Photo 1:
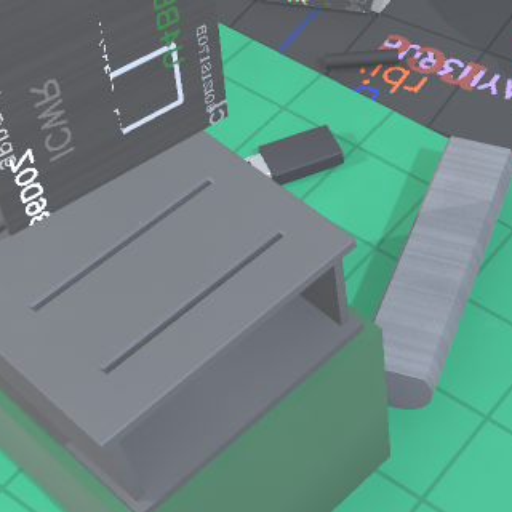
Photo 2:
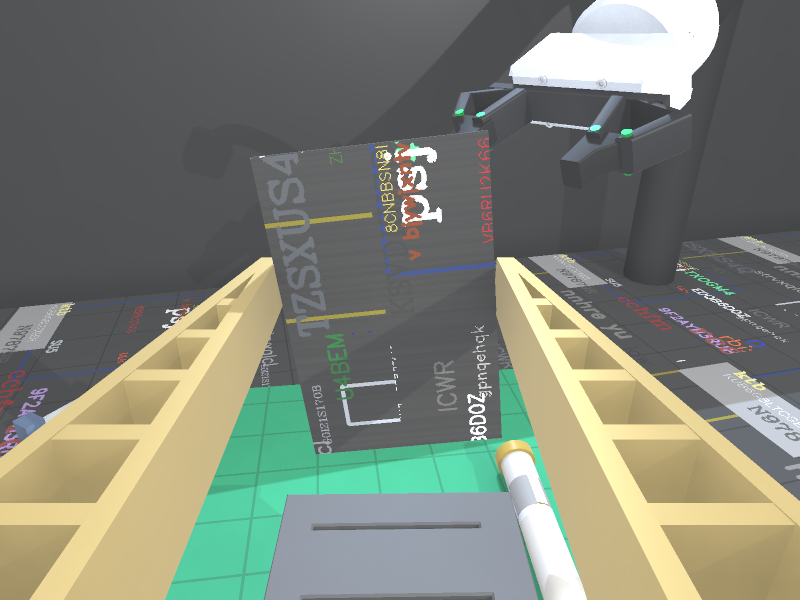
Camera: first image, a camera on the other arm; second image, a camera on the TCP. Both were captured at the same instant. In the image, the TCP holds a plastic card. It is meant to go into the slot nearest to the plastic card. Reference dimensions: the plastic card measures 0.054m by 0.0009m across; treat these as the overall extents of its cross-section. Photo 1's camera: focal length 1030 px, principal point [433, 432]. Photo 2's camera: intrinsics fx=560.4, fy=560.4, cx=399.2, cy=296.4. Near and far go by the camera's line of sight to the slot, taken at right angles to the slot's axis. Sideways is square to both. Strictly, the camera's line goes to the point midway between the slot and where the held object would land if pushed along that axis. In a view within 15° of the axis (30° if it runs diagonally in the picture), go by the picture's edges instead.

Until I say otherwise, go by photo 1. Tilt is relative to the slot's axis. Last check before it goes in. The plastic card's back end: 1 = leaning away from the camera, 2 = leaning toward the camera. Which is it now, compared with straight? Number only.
1
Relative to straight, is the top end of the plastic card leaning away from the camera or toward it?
It leans 3 degrees away from the camera.
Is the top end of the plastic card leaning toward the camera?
No
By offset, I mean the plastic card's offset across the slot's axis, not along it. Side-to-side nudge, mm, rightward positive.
6 mm
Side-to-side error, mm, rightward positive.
-6 mm
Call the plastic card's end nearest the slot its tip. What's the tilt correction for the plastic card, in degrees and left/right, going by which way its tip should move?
6° right
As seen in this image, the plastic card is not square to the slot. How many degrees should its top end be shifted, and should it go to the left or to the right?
6 degrees, to the left
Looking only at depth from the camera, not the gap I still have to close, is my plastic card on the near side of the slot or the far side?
It's on the far side.
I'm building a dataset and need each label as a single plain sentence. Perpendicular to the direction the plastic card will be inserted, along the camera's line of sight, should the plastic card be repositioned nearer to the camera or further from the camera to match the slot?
It should be repositioned nearer to the camera.
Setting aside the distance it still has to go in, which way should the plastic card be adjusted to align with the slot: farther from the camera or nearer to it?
Nearer
